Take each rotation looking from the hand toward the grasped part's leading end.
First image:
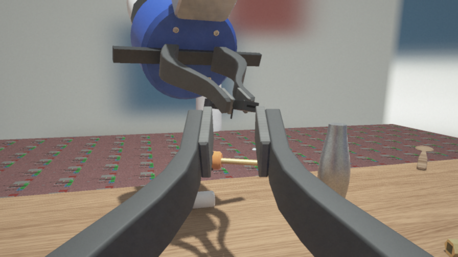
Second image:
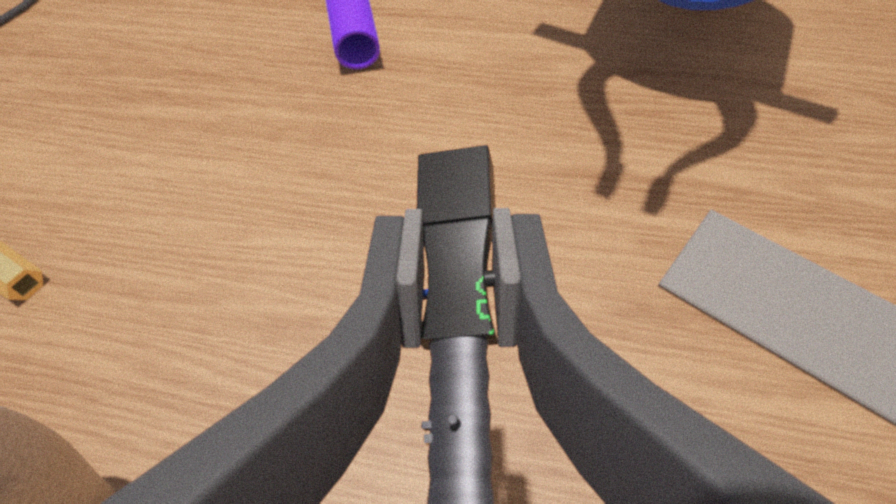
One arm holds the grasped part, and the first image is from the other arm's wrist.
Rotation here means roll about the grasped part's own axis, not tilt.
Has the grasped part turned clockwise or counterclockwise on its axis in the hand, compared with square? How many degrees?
counterclockwise, 11 degrees
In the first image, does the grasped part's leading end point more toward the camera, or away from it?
toward
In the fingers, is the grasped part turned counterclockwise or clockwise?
counterclockwise
